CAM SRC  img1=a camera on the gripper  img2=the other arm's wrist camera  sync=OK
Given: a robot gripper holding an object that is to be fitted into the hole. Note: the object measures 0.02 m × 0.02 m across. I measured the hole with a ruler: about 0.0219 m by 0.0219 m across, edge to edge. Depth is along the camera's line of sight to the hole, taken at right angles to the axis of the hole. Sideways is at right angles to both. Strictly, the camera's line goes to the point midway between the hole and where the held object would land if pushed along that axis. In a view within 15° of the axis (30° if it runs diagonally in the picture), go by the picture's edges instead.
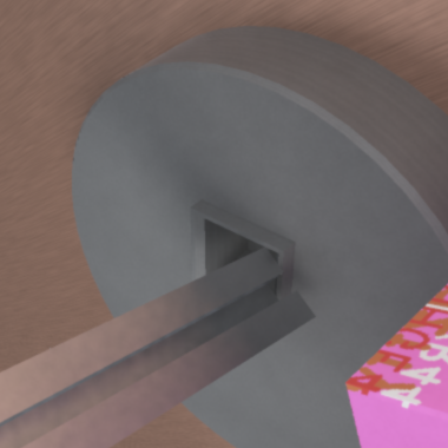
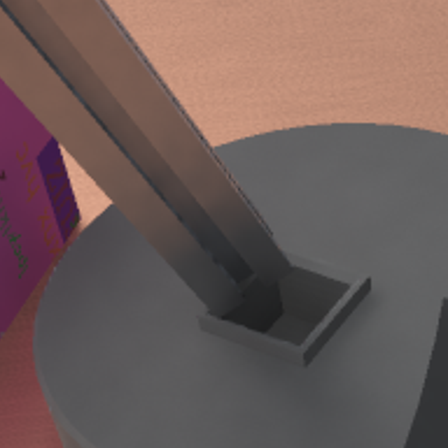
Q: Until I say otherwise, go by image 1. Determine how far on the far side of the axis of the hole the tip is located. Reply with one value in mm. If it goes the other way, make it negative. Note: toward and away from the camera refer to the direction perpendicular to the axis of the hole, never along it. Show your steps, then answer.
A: Image 1: tip at (260, 301), hole at (234, 271)
Image 2: tip at (240, 265), hole at (285, 295)
Let g be the gap along the axis, d the offset away from image 1's camera, and s the offset downward in image 1
s ≈ 9.8 mm
In image 1 it looks -0.3 mm out along the axis: 0.8 g + 0.6 d - 0.02 s = -0.3
In image 2 it looks -8.9 mm across the axis (right is positive): 0.96 d - 0.27 s = -8.9
Solving: g = 4.8 mm, d = -6.5 mm
So: -6.5
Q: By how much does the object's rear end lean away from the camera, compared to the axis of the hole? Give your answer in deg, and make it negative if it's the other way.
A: -19
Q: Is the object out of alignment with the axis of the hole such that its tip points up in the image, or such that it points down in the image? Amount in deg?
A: 7 degrees down
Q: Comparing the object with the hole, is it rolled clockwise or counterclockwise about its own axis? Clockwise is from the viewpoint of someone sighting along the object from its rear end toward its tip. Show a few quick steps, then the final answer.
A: Across its tip, its midline runs from (237, 268) to (285, 336)
Matched to the hole, that would run from (225, 285) to (298, 318)
So it's rolled about 35° clockwise
So: clockwise
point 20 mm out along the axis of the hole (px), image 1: (182, 313)
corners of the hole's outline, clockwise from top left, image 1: (199, 221), (271, 256), (268, 322), (201, 285)
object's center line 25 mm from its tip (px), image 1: (204, 333)
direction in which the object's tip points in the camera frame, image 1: [0.70, -0.26, 0.67]
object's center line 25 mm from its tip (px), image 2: (191, 204)
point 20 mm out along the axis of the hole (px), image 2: (273, 228)
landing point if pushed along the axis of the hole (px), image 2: (243, 280)
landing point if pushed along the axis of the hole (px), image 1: (272, 291)
